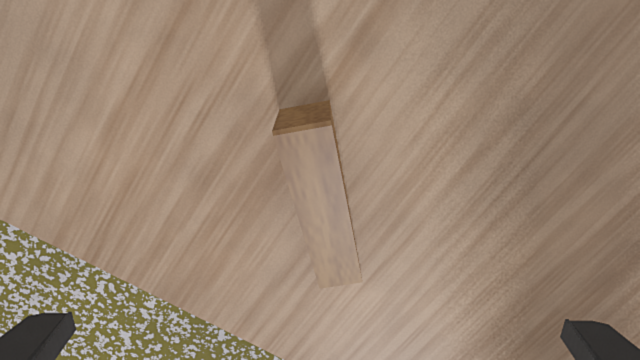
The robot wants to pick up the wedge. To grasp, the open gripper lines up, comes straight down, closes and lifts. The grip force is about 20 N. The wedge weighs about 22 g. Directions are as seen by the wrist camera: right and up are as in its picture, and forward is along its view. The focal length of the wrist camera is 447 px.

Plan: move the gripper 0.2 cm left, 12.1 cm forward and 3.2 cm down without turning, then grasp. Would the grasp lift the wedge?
No.

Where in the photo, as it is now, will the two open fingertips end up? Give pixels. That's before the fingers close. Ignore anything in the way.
[203, 308] and [425, 311]
